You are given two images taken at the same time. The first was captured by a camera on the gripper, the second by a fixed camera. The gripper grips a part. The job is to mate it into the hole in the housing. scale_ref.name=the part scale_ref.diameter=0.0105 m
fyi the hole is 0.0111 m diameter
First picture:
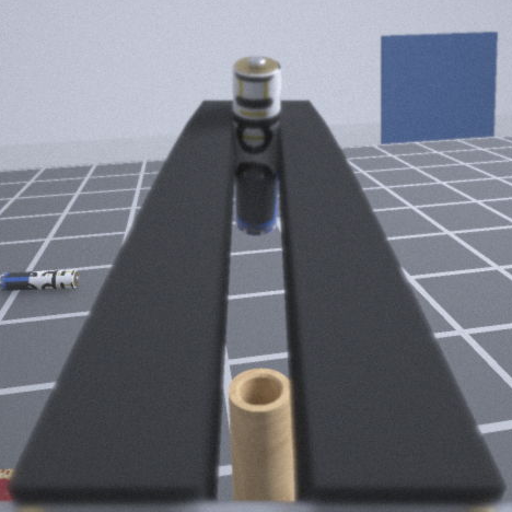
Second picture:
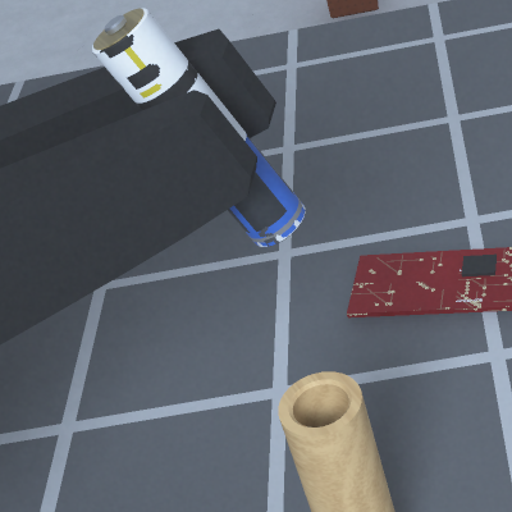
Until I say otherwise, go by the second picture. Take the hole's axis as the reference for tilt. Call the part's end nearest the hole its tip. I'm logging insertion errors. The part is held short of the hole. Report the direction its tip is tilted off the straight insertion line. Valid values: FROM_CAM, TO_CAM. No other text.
TO_CAM
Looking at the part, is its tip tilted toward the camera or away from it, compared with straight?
toward
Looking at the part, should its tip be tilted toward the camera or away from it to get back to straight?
away
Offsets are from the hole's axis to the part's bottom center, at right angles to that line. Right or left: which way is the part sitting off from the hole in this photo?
right
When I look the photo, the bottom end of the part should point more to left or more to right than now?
left
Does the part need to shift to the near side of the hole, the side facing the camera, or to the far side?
far
